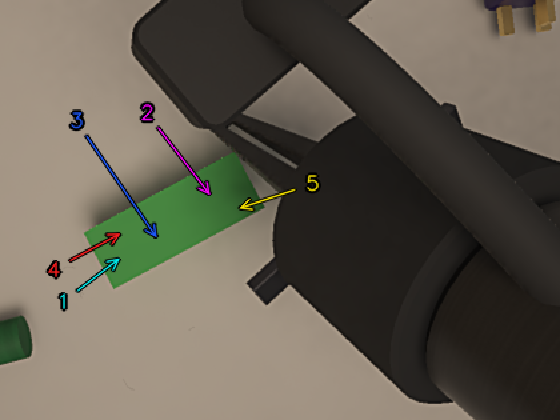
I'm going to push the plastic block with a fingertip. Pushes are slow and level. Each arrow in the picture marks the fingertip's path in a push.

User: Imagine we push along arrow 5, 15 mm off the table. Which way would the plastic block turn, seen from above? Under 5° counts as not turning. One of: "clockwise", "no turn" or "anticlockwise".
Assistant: no turn
